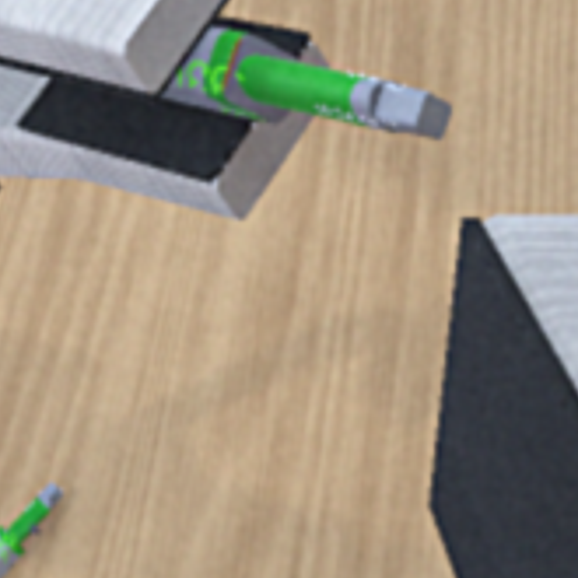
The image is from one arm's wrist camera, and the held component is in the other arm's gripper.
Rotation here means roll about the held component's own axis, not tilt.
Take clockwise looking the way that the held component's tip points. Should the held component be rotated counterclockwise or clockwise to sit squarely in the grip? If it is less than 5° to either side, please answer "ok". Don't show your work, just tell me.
Counterclockwise
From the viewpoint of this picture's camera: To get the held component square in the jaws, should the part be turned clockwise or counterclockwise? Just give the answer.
Clockwise
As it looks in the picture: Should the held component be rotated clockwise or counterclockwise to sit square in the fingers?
Clockwise
